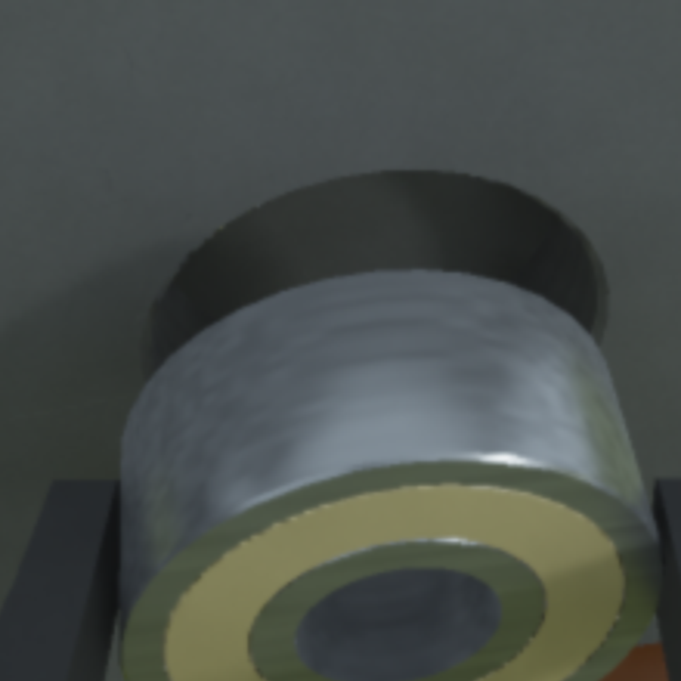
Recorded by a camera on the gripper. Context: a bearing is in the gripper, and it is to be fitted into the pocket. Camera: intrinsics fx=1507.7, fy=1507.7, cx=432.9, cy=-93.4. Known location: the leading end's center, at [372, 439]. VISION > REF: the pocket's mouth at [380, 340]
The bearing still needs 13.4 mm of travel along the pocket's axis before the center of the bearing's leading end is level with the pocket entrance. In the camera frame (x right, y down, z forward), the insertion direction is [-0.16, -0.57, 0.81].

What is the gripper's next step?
Move the bearing 0.002 m to the right and 0.004 m away from the viewer. Then guide it straight in.

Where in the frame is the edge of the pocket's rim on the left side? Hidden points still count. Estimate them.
[154, 379]

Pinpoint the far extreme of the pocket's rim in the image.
[399, 473]

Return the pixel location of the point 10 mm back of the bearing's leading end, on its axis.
[386, 542]

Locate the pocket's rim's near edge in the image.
[357, 181]

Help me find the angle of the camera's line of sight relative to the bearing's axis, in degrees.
54.7

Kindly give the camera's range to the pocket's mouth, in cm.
15.2 cm

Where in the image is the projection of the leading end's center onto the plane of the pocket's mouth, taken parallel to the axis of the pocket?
[355, 319]
